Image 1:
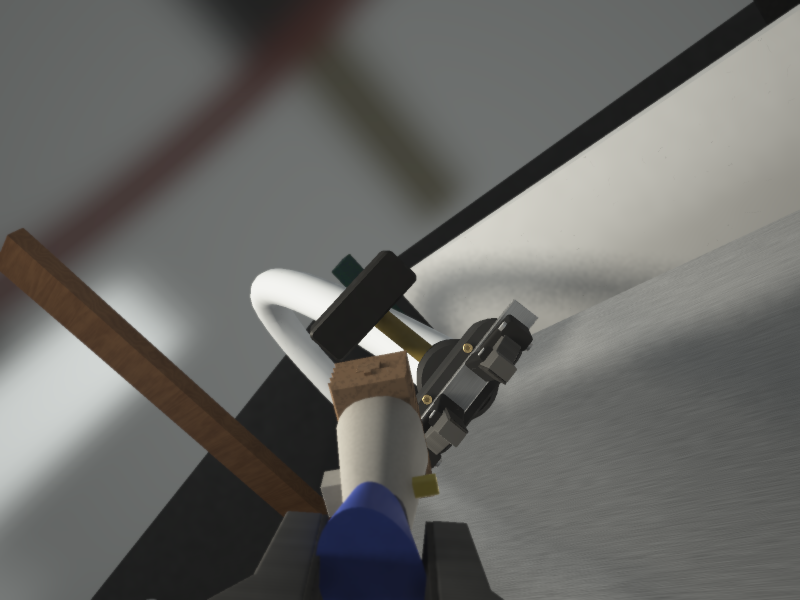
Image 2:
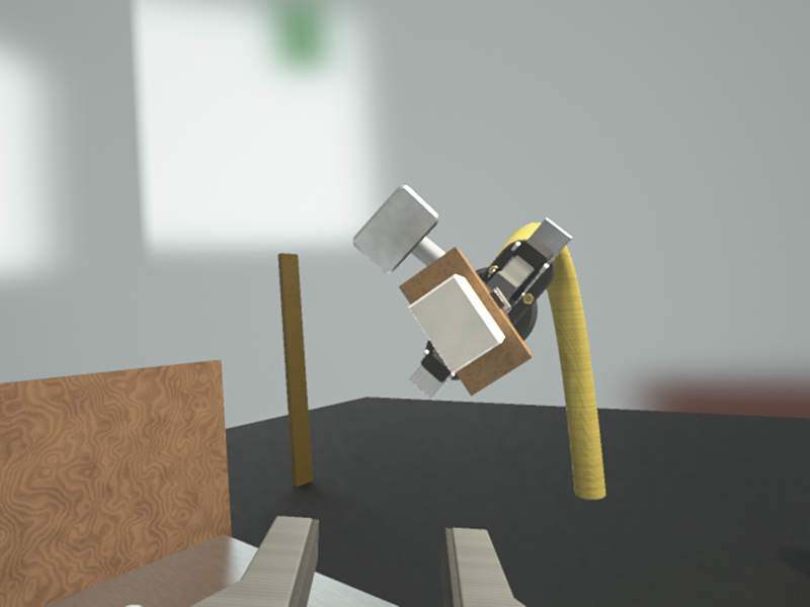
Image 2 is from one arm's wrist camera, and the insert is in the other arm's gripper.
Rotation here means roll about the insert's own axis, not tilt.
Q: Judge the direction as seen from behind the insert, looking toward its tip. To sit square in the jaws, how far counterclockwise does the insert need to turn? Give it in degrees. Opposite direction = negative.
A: -15.8
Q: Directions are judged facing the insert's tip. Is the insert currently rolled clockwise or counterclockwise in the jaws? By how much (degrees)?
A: 15.8° clockwise
